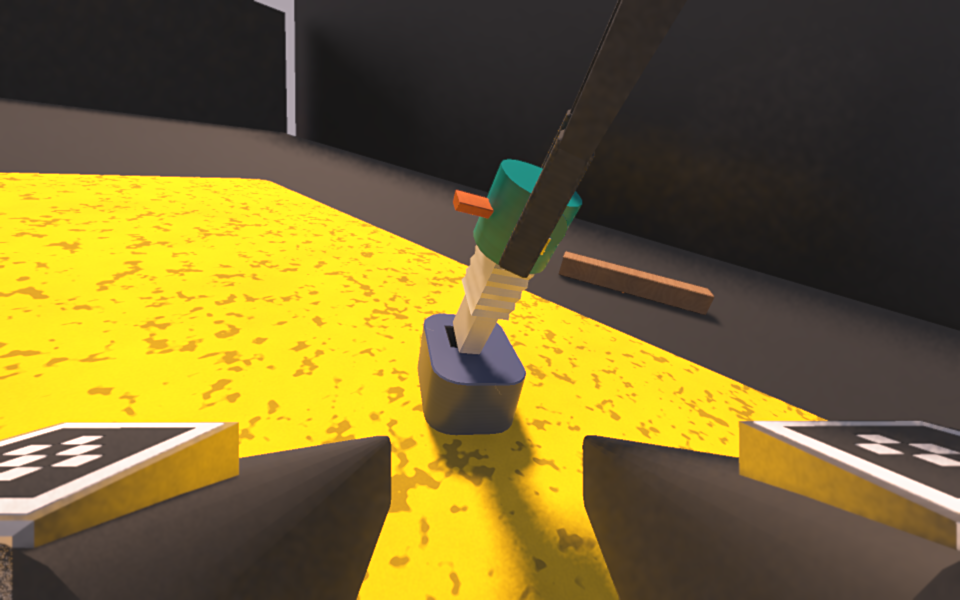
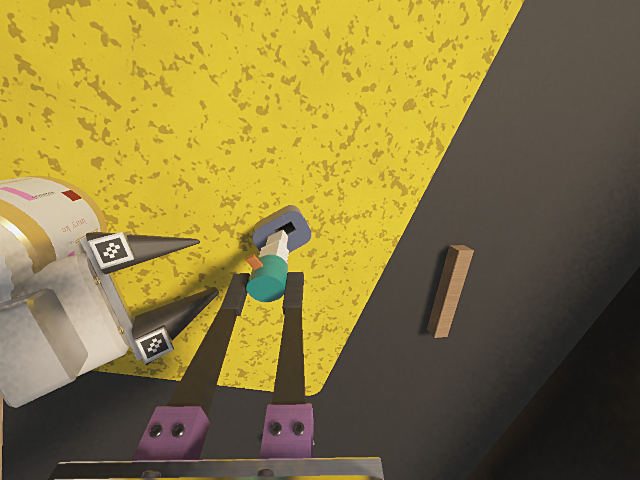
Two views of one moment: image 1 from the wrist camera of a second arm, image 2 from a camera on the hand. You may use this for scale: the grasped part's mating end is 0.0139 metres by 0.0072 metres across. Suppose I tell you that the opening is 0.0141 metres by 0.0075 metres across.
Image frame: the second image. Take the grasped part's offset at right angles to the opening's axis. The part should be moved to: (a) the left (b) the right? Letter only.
b

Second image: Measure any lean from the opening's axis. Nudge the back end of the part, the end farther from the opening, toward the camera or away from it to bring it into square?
Toward the camera

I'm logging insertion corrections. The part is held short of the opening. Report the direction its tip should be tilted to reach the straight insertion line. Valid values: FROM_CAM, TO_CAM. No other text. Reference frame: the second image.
FROM_CAM

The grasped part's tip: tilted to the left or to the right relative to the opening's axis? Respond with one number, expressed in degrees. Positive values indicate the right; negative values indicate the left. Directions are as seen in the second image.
12

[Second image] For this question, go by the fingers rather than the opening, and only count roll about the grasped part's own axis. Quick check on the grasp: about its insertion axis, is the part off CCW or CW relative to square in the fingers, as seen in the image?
CCW

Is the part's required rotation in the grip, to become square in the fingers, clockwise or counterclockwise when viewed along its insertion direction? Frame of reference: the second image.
Clockwise

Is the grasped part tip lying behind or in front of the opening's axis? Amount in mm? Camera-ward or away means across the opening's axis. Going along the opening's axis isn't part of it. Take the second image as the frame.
behind, 2.9 mm

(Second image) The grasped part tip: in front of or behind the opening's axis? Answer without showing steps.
behind

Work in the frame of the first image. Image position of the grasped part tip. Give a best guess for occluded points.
(465, 338)

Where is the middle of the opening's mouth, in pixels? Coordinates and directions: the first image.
(458, 336)

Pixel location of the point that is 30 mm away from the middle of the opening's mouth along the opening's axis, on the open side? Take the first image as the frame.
(473, 257)

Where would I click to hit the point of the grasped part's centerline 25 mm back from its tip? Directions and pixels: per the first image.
(492, 282)

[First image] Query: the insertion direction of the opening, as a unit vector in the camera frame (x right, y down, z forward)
[-0.19, 0.90, 0.40]

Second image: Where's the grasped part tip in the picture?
(278, 236)

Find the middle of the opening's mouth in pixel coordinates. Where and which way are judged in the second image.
(285, 230)

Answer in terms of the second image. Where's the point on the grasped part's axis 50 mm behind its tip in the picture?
(268, 280)

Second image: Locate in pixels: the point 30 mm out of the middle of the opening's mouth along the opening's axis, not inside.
(288, 244)

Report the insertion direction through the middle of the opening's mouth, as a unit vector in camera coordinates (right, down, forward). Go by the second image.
[-0.19, -0.36, 0.91]

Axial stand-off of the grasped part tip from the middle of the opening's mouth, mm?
3.4 mm

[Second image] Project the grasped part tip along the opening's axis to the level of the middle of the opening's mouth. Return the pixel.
(278, 234)

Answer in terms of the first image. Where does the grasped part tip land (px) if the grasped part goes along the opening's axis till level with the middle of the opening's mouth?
(463, 347)

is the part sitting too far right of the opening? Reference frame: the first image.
yes

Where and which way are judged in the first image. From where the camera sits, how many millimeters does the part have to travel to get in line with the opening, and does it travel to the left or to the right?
2.4 mm, to the left
